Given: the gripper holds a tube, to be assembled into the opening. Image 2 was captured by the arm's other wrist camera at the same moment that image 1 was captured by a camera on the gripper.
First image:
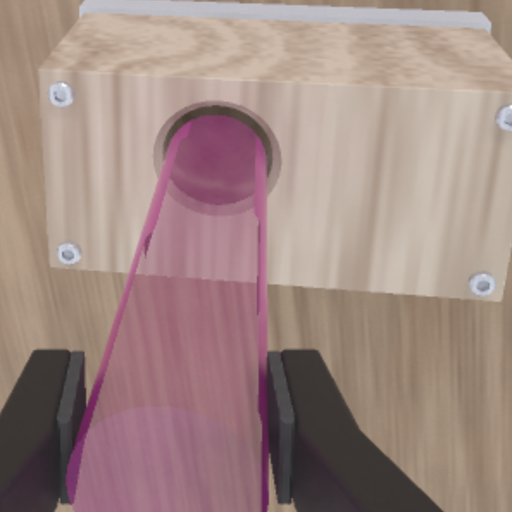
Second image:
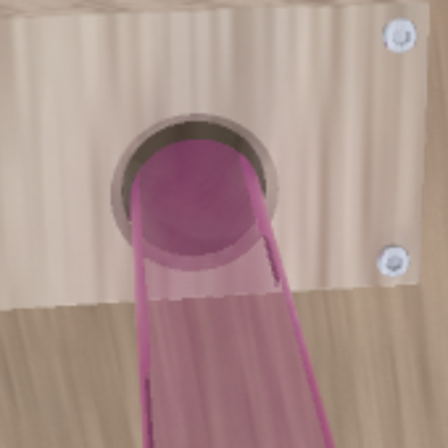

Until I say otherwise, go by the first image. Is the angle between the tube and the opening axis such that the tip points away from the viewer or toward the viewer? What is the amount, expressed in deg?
Away, 4.1 degrees
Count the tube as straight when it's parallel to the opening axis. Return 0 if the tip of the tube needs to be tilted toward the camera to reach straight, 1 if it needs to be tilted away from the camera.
0
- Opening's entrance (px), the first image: (216, 160)
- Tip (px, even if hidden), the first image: (216, 160)
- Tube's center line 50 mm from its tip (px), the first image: (199, 275)
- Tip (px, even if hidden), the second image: (195, 197)
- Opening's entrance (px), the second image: (195, 193)
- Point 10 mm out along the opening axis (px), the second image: (199, 215)
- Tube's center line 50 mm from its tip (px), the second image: (222, 356)
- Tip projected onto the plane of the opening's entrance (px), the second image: (195, 195)
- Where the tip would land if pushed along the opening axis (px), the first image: (216, 159)
